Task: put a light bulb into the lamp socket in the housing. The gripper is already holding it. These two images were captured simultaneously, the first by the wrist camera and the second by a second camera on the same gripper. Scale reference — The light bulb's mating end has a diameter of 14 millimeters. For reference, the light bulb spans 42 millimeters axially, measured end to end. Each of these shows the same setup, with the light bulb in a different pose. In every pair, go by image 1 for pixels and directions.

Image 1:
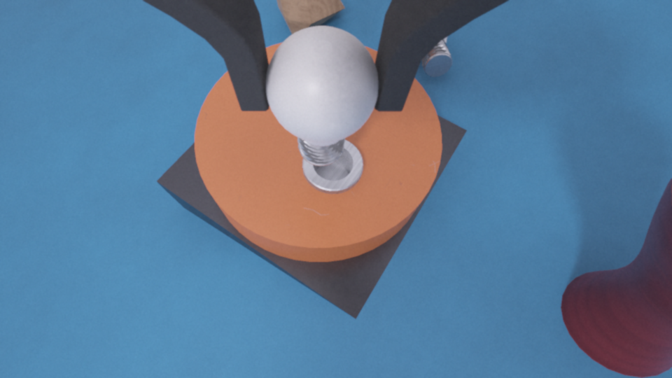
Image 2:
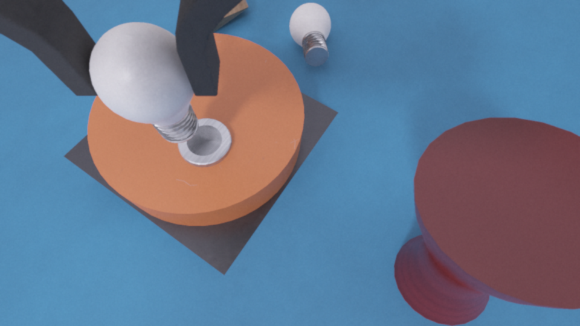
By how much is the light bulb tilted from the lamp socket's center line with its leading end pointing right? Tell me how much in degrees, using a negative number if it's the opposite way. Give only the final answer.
0

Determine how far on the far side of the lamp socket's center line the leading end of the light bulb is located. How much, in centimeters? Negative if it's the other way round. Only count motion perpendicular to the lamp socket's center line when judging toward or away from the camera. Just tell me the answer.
-0.49

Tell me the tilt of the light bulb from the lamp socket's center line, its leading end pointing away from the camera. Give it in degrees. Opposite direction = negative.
5
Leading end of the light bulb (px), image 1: (321, 146)
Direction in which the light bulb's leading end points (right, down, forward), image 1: [-0.03, 0.35, 0.94]

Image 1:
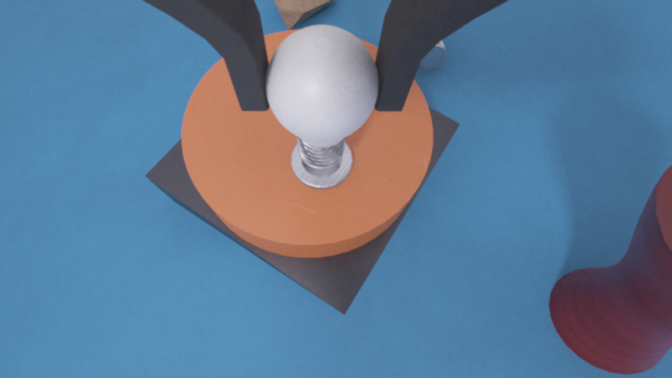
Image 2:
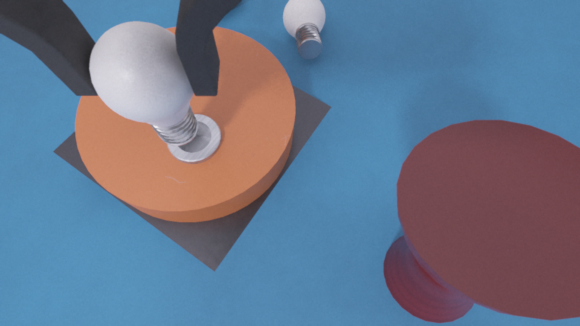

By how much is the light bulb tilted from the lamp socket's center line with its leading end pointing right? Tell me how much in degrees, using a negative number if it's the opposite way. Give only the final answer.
0

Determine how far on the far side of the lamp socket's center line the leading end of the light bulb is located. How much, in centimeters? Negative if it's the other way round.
-0.59

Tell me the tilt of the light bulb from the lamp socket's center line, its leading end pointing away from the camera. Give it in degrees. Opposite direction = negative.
0
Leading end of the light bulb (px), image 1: (321, 149)
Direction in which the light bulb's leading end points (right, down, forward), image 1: [-0.03, 0.39, 0.92]

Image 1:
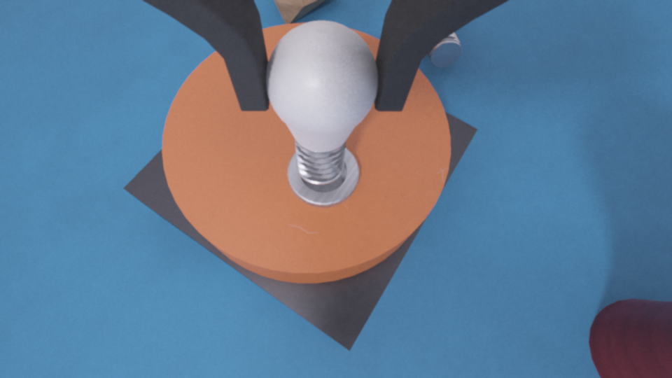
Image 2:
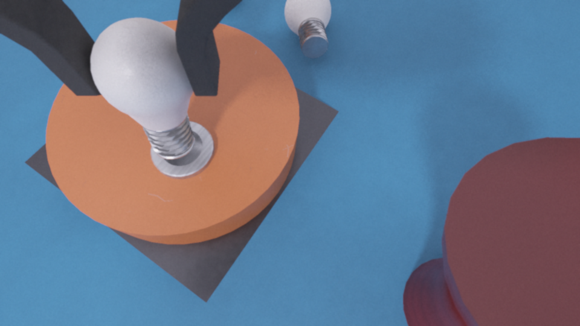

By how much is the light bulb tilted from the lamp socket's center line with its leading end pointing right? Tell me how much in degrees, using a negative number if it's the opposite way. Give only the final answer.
0

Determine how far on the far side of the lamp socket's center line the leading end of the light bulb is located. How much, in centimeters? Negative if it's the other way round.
-0.11

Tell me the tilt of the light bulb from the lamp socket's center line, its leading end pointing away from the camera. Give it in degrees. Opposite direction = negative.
-15
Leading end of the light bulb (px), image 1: (319, 167)
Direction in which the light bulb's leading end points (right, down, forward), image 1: [-0.04, 0.61, 0.79]

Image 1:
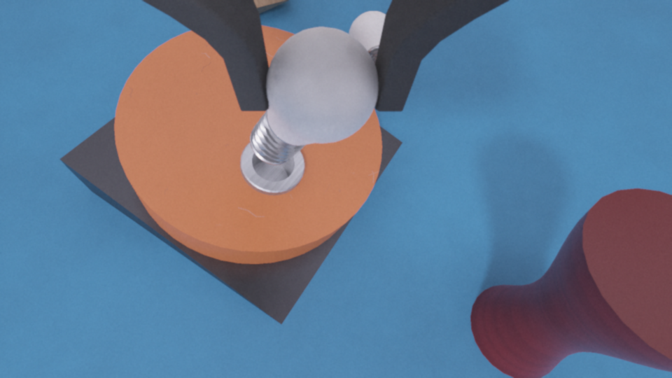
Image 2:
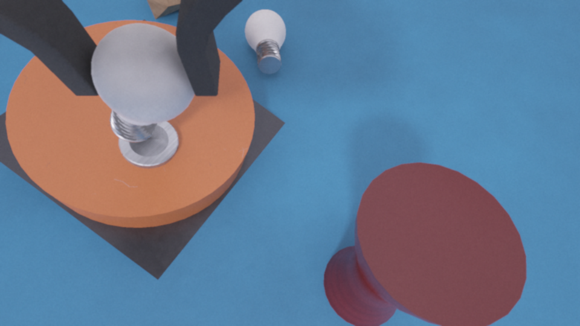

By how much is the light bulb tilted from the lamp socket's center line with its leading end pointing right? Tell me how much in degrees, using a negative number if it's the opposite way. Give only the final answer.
-15

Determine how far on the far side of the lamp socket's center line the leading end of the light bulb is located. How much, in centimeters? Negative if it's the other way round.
-0.35

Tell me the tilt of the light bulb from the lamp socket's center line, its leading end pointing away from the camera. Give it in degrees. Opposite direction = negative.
-3
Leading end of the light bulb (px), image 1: (271, 144)
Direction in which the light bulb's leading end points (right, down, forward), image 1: [-0.52, 0.34, 0.78]

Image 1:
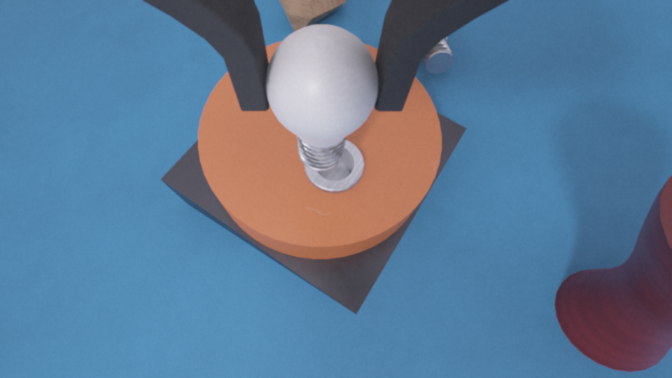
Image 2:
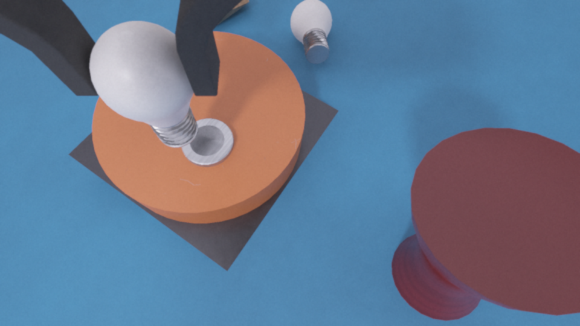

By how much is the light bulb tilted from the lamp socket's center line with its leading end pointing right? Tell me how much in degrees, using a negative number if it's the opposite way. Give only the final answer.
0

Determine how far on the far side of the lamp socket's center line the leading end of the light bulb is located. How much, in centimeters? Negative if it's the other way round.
-0.73

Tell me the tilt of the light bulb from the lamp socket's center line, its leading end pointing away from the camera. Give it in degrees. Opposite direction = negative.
-2
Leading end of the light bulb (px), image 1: (321, 151)
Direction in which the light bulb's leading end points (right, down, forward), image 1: [-0.03, 0.42, 0.91]

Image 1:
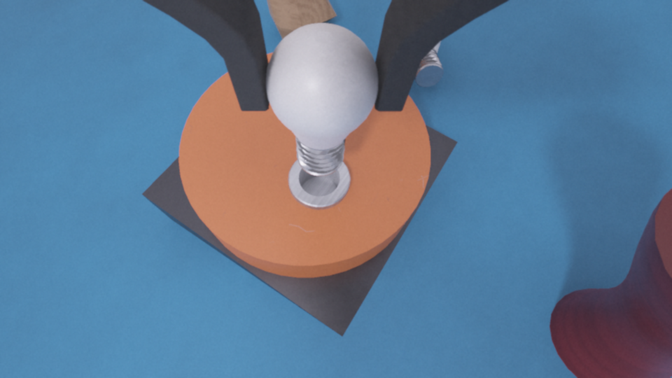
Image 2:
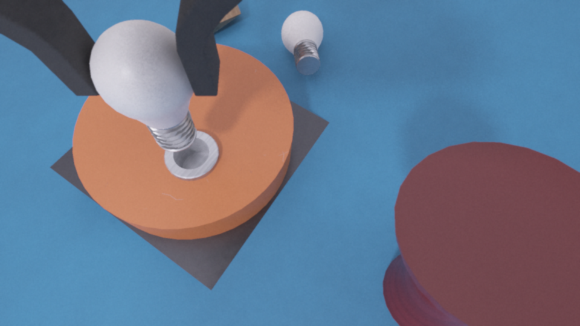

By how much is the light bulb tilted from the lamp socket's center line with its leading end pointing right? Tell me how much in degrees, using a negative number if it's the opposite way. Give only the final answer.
0

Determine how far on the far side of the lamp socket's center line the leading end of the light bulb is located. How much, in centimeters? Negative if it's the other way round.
-0.29

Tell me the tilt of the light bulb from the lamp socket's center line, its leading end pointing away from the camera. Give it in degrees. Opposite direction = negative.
-4
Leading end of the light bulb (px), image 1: (320, 157)
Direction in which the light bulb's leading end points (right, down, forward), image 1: [-0.04, 0.49, 0.87]
